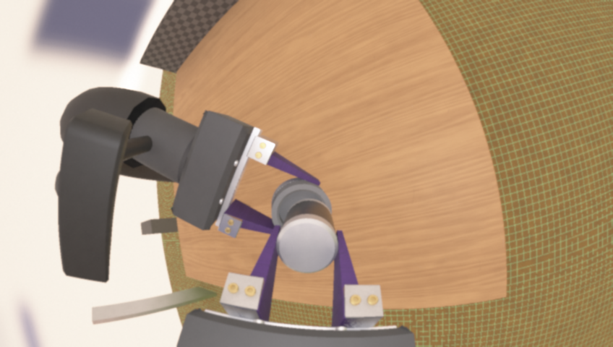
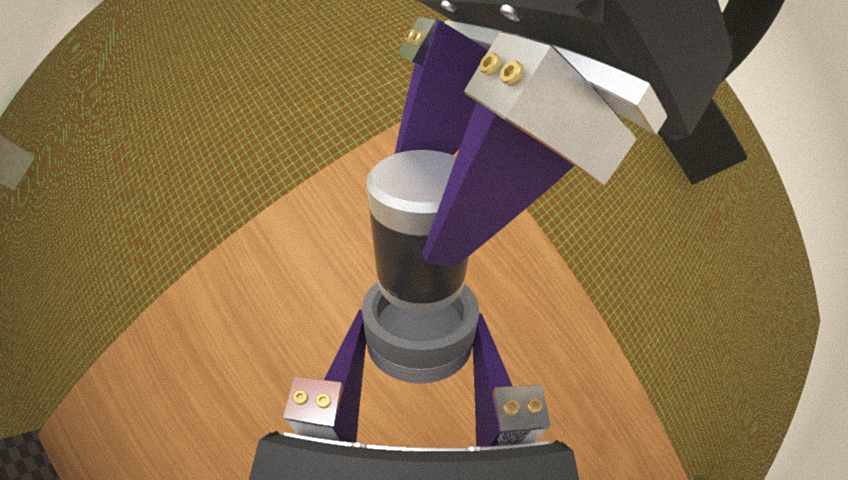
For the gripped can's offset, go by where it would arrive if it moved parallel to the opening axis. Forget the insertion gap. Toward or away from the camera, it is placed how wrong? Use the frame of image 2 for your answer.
Too far away from the camera
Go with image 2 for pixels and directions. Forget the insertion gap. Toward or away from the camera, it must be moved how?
Toward the camera
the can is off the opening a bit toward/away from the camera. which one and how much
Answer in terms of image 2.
away, 5 mm
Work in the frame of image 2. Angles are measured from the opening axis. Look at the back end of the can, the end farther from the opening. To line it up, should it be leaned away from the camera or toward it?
Away
